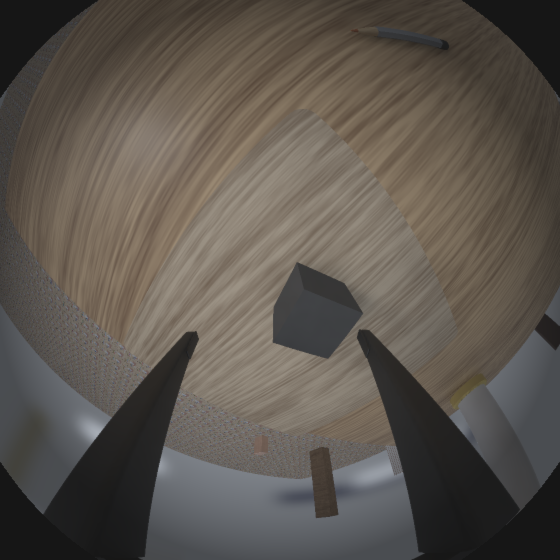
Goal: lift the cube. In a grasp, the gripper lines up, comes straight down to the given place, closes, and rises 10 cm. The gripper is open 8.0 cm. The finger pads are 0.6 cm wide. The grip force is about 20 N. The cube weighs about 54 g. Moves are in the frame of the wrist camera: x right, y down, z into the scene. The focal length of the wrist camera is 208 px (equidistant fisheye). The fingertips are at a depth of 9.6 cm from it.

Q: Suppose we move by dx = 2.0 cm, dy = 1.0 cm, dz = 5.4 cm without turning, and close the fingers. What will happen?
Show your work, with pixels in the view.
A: Open fingertips: (251, 330) and (355, 326)
Their height above the table: 1.0 cm
Way in: clear.
The fingers overlap it by 2.9 cm from their tips.
They meet a corner or a slope.
That's too steep for friction to hold.
Answer: It slips out as the fingers close.

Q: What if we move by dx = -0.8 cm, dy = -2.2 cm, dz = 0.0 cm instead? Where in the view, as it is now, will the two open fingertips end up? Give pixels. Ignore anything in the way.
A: (182, 291) and (344, 290)

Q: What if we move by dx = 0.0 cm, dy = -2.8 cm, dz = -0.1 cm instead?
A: (195, 279) and (360, 278)
